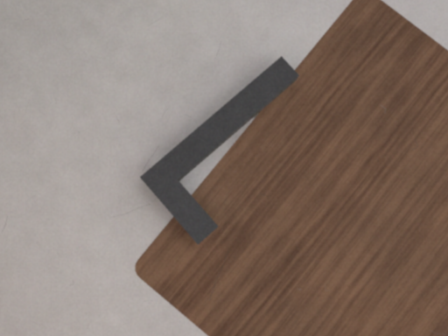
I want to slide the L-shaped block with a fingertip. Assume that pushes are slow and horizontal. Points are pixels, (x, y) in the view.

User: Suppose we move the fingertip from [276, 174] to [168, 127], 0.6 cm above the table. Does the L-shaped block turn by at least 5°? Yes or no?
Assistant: Yes
